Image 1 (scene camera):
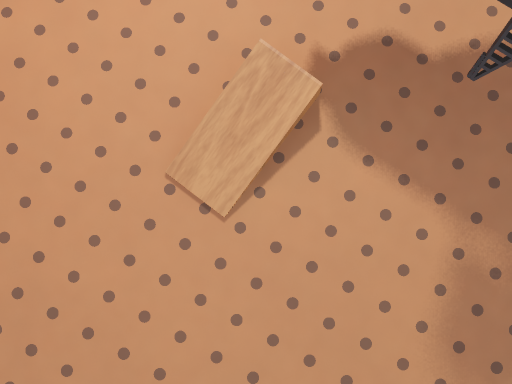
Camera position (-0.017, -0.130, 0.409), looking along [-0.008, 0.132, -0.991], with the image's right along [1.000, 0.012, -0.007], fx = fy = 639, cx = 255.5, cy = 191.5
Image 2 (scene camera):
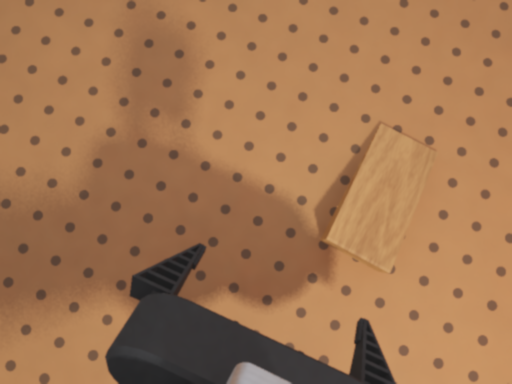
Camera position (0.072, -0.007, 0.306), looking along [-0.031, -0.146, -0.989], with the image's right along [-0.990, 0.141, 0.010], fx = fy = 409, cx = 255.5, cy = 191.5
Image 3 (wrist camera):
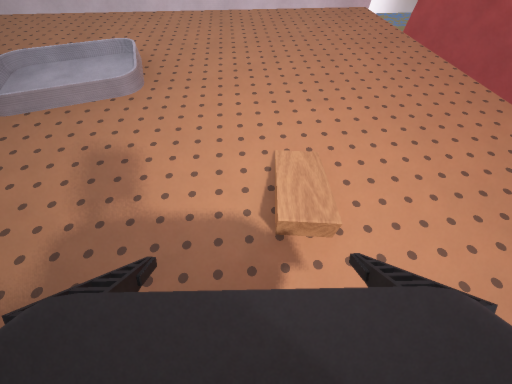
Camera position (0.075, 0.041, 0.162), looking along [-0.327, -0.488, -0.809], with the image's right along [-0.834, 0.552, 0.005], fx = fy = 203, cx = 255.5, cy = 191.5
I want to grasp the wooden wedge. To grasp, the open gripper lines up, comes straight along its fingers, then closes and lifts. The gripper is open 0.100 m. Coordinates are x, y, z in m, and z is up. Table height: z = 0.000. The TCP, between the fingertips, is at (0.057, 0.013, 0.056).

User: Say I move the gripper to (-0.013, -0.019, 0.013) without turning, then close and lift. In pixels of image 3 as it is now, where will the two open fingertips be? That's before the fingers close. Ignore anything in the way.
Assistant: (244, 201) and (357, 200)

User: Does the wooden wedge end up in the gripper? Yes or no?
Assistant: Yes
